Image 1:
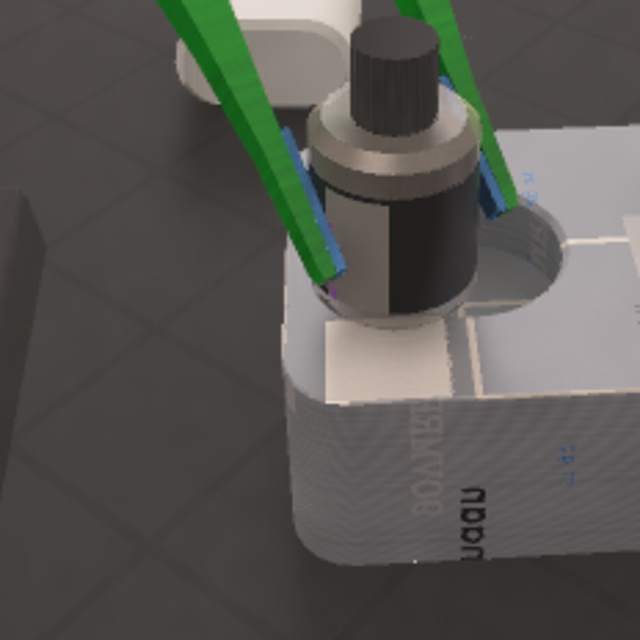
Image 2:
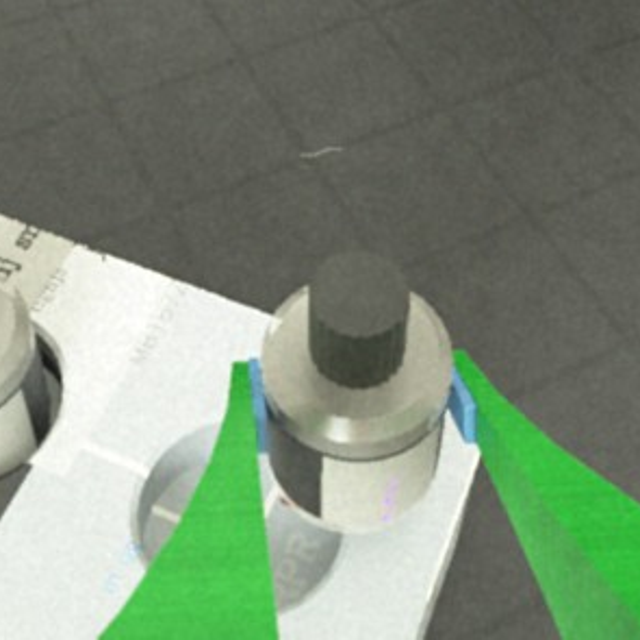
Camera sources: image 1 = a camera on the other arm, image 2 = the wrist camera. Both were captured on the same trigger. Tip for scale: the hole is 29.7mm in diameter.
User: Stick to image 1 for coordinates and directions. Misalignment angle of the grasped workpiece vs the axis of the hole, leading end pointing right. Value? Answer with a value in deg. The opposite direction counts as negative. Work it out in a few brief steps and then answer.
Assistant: Leading end at (393, 284)
30 mm back along its center line: (394, 112)
If it were straight, that would be at (389, 116)
The difference has a component of 4.7 px right
At about 7.23 px/mm, that's 4.7 / 7.23 = 0.7 mm
Its top leans asin(0.7 / 30) = 1° that way, so its leading end points left
Answer: -1

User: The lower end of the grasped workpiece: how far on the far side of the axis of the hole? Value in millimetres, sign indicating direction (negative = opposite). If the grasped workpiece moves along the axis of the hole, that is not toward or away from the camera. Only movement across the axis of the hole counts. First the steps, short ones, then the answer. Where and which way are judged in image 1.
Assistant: Image 1: leading end at (393, 284), hole at (467, 246)
Image 2: leading end at (351, 457), hole at (240, 509)
Let g be the gap along the axis, d the offset away from image 1's camera, and s the offset to the right in image 1
s ≈ -11.3 mm
In image 1 it looks -5.6 mm out along the axis: 0.77 g + 0.64 d + 0.02 s = -5.6
In image 2 it looks 6.7 mm out along the axis: 0.43 g - 0.79 d + 0.44 s = 6.7
Solving: g = 3.6 mm, d = -12.8 mm
Answer: -12.8

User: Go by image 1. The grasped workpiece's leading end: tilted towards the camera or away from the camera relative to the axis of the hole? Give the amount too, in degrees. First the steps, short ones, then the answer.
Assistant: If it were straight, the grasped workpiece would be seen about 49° from end-on
It's seen about 51° from end-on
Its top leans 51 - 49 = 2° away from the camera, so its leading end points towards the camera
Answer: 2° towards
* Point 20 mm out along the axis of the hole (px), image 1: (468, 142)
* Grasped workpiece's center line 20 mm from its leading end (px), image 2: (355, 386)
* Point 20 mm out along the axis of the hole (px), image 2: (239, 440)
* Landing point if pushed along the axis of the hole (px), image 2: (350, 469)
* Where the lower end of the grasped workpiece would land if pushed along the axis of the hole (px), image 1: (393, 303)

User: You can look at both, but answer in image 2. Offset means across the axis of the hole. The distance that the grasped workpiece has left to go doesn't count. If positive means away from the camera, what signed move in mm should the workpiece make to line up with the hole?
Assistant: -7.2 mm

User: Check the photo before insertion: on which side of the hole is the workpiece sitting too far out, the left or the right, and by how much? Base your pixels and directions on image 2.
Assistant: The right, 15.5 mm
